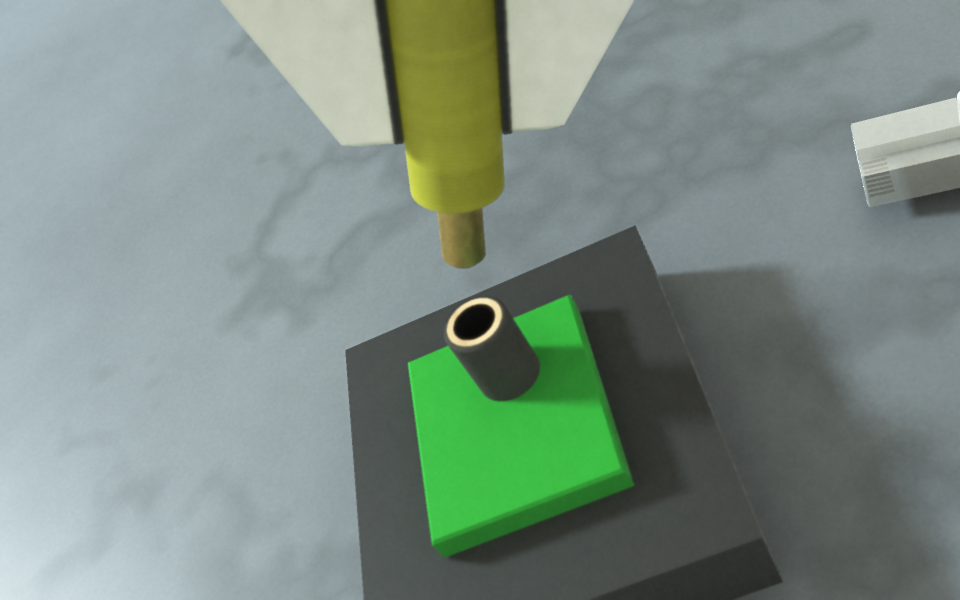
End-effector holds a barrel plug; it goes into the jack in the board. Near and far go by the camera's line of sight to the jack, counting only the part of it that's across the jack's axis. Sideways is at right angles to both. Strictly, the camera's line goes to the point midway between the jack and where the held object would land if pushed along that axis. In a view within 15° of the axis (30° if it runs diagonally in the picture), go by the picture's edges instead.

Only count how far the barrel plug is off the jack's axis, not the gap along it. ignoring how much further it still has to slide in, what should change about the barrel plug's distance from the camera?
make it closer
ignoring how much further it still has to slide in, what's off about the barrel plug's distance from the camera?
it's too far
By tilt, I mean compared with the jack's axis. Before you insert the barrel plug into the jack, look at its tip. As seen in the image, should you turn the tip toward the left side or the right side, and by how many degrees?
The right side, 22 degrees
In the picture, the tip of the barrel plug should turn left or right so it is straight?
right
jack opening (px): (474, 322)
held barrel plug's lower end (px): (464, 259)
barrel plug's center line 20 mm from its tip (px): (451, 119)
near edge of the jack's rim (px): (483, 335)
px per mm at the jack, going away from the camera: 5.3
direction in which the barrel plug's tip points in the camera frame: [0.06, 0.77, 0.64]
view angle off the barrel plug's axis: 53°
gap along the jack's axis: 8.4 mm
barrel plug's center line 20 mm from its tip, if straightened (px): (391, 145)
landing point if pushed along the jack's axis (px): (490, 299)
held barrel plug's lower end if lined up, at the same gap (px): (446, 282)
